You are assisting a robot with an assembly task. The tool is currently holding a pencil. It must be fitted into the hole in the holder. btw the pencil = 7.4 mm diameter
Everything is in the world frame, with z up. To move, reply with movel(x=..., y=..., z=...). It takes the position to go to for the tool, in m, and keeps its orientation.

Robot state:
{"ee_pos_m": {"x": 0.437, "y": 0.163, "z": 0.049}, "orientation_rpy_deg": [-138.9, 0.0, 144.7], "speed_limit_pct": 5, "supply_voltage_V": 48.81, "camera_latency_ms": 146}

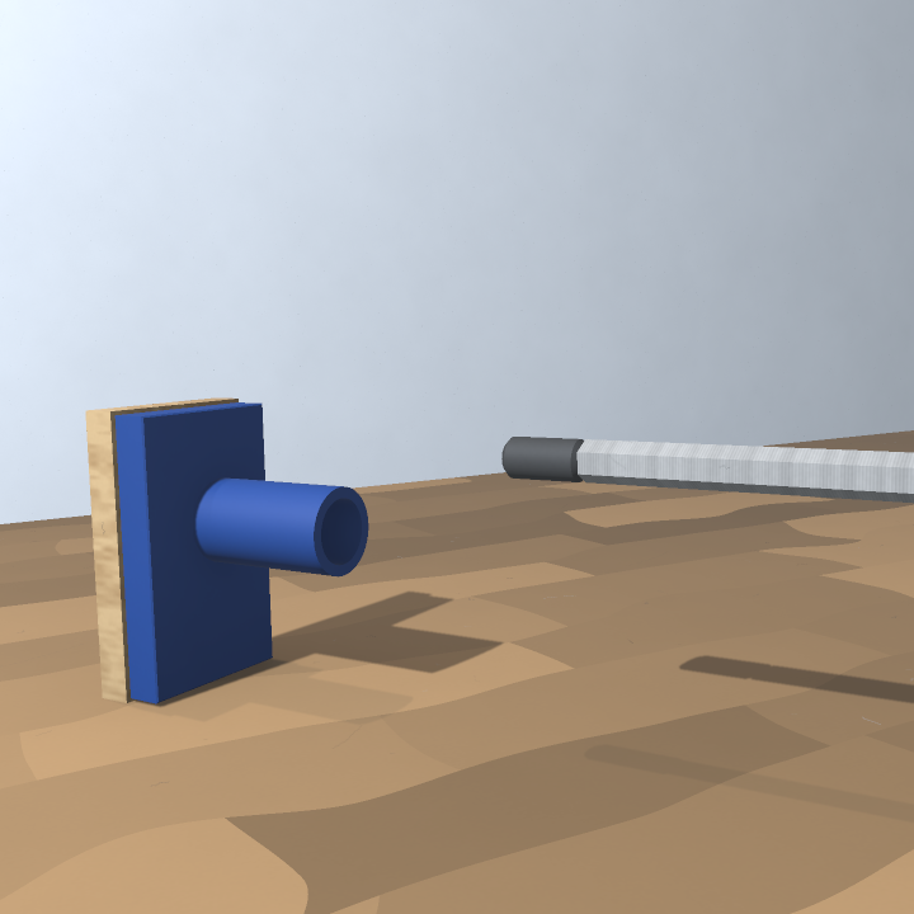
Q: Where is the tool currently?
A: {"x": 0.437, "y": 0.163, "z": 0.049}

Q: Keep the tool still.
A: movel(x=0.437, y=0.163, z=0.049)
